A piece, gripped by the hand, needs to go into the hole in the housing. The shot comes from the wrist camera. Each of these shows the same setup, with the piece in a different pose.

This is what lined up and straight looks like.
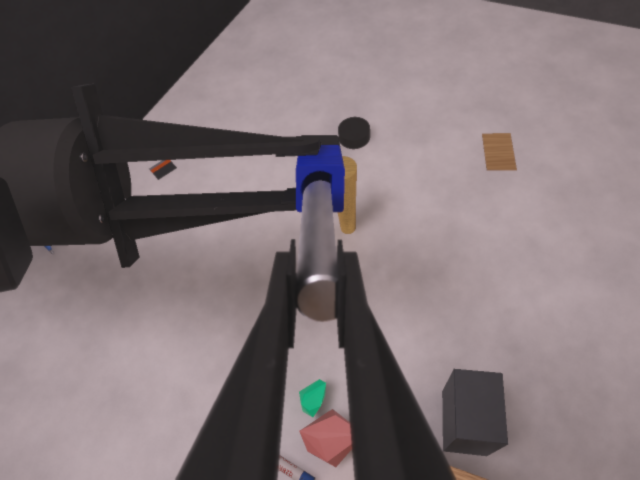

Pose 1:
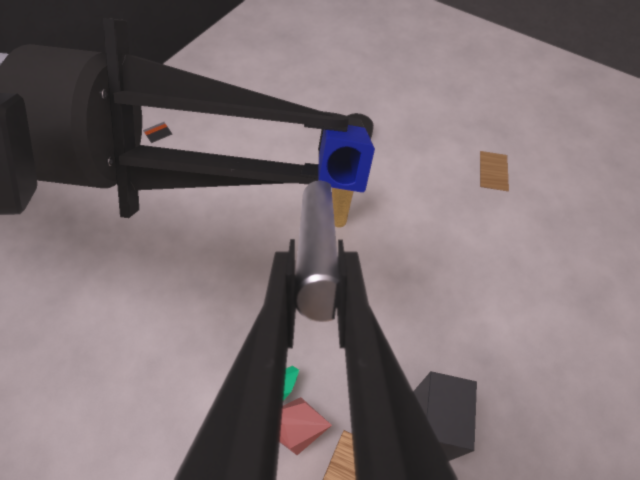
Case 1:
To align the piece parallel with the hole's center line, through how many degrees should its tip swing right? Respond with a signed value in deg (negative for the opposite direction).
0
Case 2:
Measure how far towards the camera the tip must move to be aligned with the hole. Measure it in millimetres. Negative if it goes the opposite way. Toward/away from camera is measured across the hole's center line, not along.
9
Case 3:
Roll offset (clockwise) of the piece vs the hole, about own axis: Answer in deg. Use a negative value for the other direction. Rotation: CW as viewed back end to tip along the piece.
-4
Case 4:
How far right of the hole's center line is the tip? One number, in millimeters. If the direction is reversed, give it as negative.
-14
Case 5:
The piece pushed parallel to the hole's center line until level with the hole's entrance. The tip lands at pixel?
(319, 188)

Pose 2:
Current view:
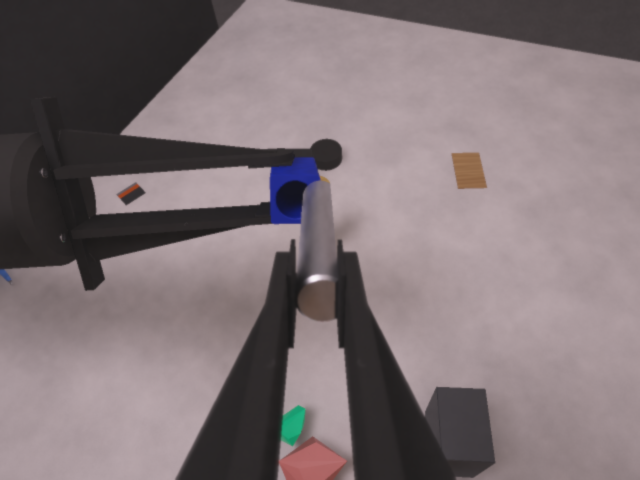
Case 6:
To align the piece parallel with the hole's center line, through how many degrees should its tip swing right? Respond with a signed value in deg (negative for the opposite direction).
-4
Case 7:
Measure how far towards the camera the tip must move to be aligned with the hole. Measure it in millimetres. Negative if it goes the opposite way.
0
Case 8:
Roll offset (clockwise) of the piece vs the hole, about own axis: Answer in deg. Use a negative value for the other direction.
0
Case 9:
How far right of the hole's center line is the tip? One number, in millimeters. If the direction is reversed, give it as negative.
12
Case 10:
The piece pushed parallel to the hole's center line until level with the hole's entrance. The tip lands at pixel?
(319, 195)

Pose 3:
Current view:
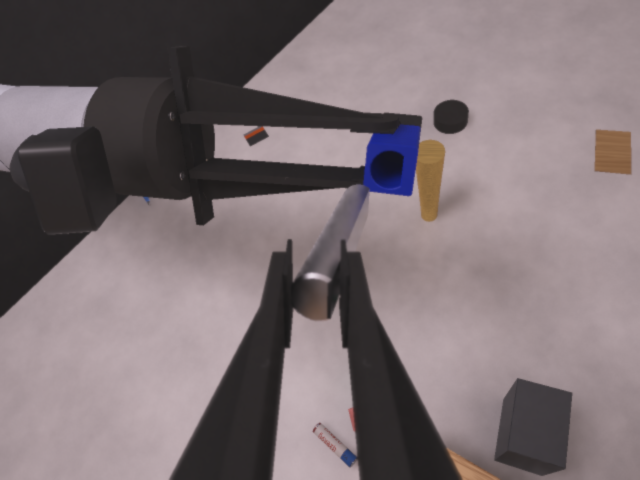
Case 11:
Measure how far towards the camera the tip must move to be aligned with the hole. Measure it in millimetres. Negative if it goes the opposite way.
14
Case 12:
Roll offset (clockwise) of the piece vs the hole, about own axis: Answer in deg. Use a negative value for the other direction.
-2
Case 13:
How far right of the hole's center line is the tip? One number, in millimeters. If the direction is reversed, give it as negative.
-9
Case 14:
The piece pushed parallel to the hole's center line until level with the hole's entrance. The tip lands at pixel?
(362, 192)
